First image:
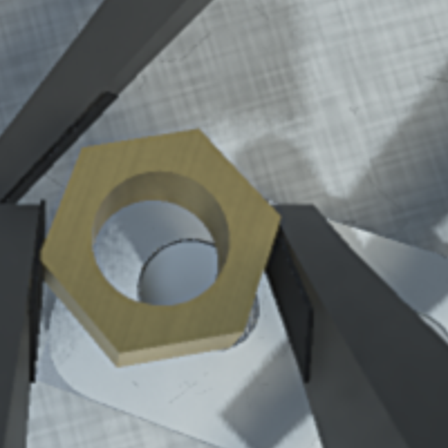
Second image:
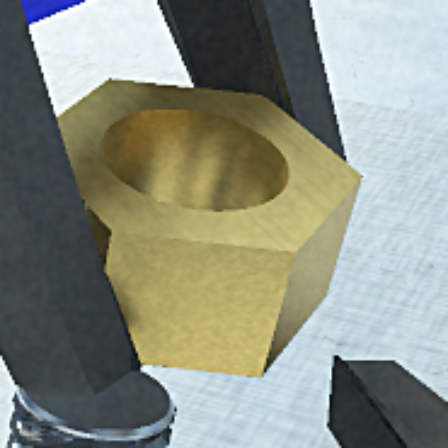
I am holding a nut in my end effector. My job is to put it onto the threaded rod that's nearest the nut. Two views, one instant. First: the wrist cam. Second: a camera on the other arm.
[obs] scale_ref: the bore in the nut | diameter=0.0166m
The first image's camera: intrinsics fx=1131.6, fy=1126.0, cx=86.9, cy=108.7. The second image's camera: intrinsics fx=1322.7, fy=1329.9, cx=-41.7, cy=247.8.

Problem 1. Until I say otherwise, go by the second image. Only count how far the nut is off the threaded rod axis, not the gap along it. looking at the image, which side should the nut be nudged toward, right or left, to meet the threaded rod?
left
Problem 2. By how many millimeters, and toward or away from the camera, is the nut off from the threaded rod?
1.0 mm away from the camera.
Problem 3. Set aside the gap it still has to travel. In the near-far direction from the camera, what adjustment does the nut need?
Move it nearer the camera.
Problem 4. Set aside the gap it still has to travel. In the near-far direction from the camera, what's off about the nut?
It's too far from the camera.
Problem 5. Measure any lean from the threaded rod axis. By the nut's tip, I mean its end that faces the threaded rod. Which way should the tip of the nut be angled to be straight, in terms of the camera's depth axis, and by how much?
Toward the camera, 13°
